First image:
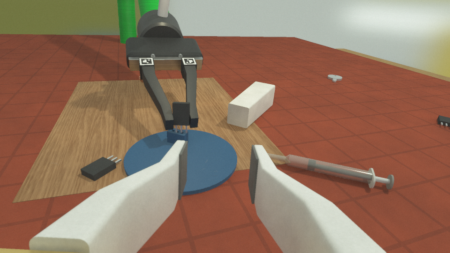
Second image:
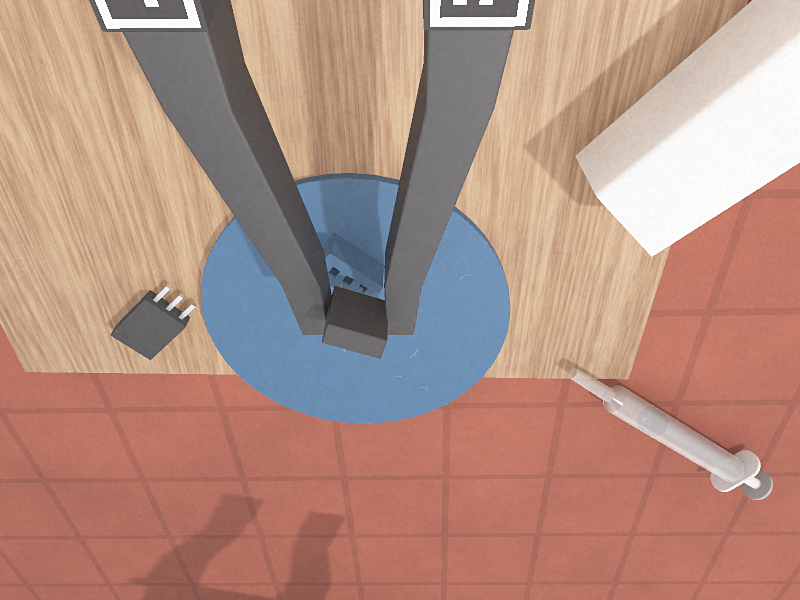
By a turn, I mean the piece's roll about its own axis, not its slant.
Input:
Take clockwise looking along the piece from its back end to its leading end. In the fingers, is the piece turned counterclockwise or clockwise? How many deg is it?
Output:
Clockwise, 19.3°
